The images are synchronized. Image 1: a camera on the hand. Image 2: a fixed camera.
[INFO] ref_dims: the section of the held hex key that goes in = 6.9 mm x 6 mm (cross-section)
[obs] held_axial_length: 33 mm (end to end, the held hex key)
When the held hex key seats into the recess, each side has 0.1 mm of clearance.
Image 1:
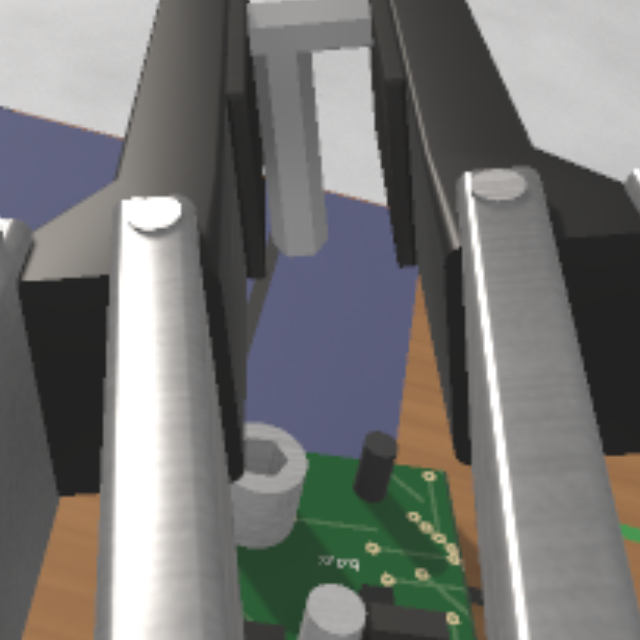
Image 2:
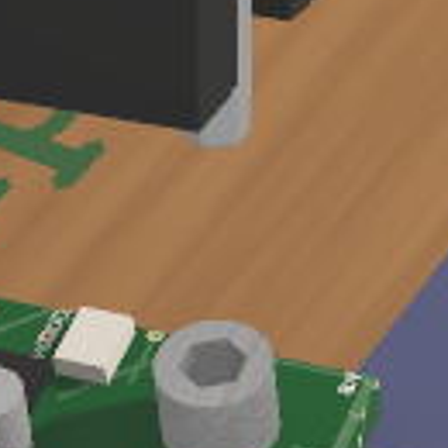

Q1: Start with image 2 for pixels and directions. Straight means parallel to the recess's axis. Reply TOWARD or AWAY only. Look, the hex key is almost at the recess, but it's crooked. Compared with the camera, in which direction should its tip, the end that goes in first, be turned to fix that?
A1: AWAY
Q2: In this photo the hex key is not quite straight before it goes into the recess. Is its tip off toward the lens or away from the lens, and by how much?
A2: Toward the lens, 14°
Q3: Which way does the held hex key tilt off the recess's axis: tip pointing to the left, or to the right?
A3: Left
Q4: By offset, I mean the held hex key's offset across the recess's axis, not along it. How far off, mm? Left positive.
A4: -2.8 mm
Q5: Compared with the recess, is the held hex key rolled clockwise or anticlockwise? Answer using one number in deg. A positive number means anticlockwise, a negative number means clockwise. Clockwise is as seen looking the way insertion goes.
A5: 0
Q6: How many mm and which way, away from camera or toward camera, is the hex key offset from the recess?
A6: 0.8 mm toward the camera.
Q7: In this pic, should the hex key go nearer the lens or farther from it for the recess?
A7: Farther
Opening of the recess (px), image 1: (261, 456)
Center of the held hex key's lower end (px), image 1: (300, 243)
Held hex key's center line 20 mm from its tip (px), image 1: (286, 103)
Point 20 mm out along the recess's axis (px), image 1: (288, 333)
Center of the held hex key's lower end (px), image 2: (214, 134)
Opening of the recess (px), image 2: (213, 363)
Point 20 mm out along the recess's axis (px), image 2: (195, 219)
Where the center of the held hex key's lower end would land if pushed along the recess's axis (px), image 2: (241, 365)
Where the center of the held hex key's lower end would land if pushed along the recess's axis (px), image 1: (257, 440)
